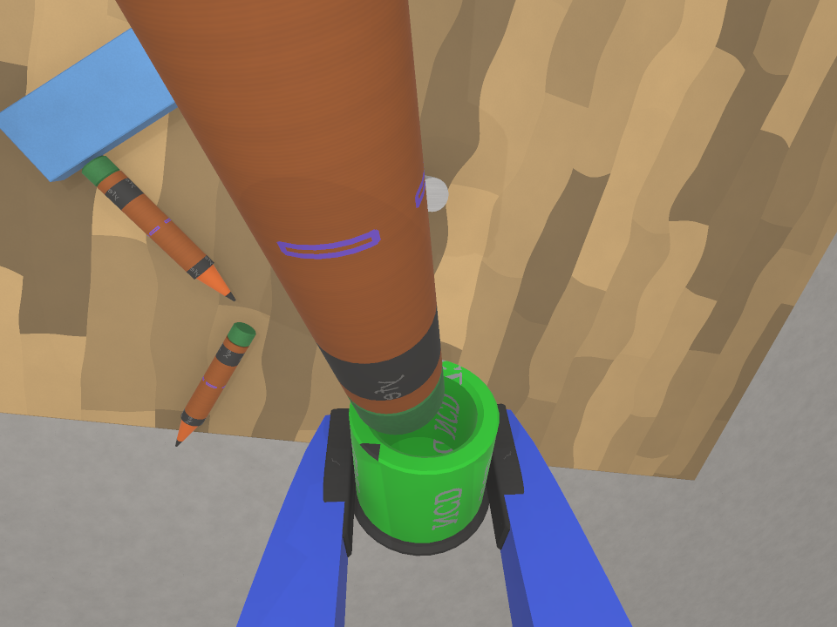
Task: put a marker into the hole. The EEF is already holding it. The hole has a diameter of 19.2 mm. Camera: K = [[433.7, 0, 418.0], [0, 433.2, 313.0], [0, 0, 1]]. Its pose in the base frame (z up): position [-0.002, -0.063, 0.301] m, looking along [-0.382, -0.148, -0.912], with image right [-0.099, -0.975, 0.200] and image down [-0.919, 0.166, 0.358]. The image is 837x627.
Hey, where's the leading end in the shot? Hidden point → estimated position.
(398, 391)

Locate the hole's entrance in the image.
(424, 406)

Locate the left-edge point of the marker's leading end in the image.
(359, 391)

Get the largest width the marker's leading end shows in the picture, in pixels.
81

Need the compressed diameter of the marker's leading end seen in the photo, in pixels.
74

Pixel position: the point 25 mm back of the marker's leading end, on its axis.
(374, 314)

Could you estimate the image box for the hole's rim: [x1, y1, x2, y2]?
[370, 368, 478, 452]

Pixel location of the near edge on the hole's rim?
(424, 452)

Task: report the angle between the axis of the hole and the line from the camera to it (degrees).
41

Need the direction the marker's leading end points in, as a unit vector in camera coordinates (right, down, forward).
[0.09, 0.54, 0.83]

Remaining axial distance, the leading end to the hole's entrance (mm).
2.7 mm

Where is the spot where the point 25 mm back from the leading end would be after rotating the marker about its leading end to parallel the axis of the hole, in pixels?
(399, 268)

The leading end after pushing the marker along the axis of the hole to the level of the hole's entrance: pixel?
(398, 401)

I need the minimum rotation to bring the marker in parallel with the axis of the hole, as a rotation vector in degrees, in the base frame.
[4, 18, -10]

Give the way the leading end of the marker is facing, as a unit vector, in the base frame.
[-0.83, -0.12, -0.55]

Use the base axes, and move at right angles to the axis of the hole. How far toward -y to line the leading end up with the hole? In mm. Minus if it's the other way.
+4.2

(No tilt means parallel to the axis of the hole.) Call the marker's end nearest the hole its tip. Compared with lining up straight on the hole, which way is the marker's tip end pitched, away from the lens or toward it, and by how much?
Away from the lens, 20°

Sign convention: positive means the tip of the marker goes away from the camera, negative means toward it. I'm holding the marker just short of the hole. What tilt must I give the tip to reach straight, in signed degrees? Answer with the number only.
-20

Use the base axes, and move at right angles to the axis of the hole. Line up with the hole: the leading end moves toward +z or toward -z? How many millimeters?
1.9 mm +z

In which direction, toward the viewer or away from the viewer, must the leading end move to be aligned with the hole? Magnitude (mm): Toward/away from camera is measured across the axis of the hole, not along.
1.0 mm toward

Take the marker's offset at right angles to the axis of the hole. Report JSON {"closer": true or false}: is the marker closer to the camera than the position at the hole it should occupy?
{"closer": false}

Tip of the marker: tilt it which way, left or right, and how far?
6° to the left

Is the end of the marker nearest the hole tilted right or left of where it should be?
right
